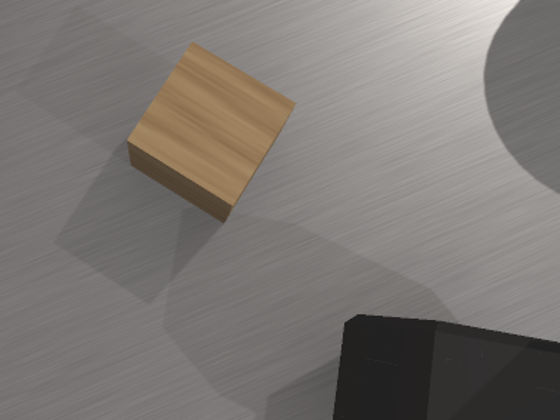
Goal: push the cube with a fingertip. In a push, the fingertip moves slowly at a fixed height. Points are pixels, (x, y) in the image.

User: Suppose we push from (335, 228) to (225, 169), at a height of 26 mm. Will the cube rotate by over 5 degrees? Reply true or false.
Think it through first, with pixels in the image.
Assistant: In the image, it goes mostly left.
The center of mass is at (208, 136). Projected to the push's height, it's at (210, 129).
The push's line passes below the center of mass.
Pushing left, below the center of mass, turns it clockwise.
Answer: true
